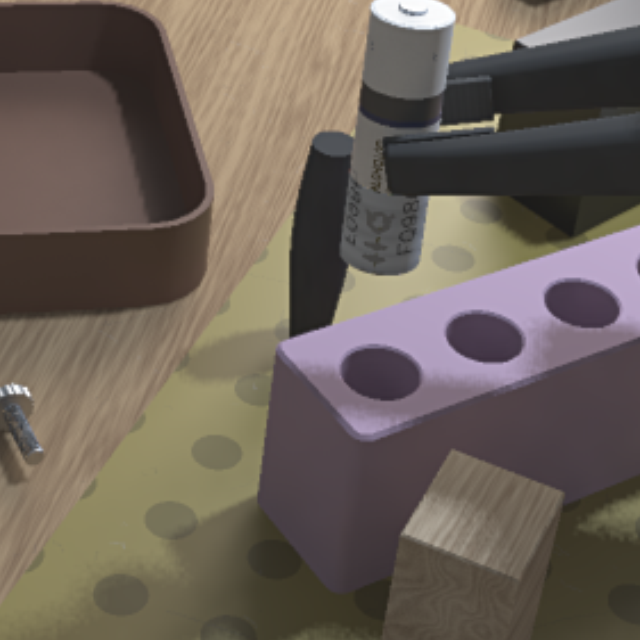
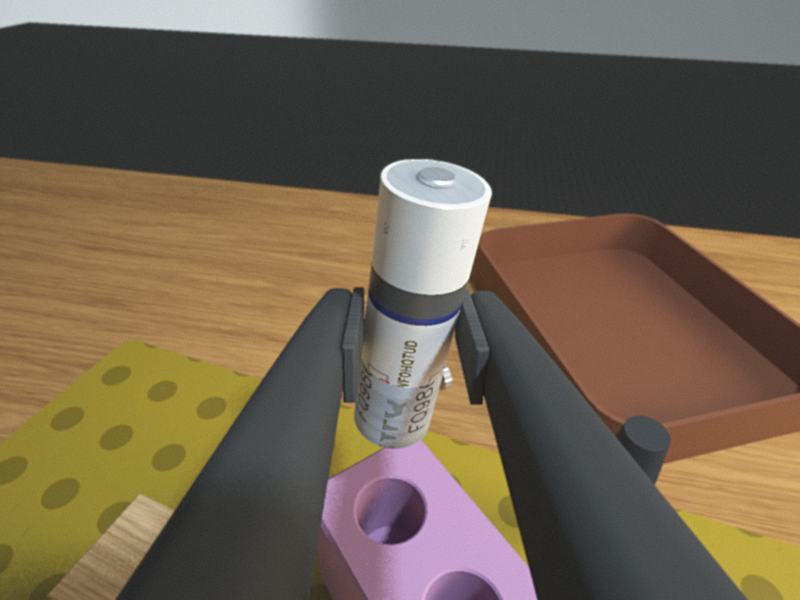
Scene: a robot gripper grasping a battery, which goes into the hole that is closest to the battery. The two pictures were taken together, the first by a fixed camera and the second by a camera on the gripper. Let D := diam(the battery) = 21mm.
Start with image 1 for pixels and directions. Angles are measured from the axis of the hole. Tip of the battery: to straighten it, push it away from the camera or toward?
Away
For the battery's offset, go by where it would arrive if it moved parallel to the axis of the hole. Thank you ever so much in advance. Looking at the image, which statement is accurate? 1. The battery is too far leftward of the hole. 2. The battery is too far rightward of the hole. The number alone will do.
1
